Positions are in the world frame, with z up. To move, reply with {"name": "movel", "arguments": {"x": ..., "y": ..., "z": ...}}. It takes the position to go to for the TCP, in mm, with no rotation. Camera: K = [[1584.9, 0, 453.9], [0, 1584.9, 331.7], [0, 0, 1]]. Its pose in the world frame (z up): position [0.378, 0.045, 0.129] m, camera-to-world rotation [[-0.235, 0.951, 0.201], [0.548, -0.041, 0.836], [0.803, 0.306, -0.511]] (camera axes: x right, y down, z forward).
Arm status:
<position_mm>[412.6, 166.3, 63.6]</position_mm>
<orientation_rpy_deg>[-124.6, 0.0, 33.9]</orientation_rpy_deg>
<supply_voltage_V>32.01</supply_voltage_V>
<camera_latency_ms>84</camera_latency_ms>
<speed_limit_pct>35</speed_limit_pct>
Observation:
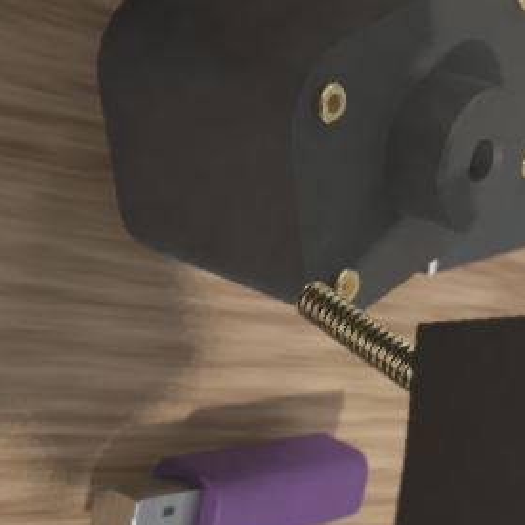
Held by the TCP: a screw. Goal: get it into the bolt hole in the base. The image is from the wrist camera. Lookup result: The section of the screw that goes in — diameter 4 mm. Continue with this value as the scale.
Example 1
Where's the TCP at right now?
[412.6, 166.3, 63.6]
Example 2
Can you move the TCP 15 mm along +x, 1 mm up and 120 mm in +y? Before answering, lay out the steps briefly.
Now at [412.6, 166.3, 63.6]
Move by [15.0, 120.0, 1.0]
x: 412.6 + 15.0 = 427.6
y: 166.3 + 120.0 = 286.3
z: 63.6 + 1.0 = 64.6
Answer: {"name": "movel", "arguments": {"x": 427.6, "y": 286.3, "z": 64.6}}
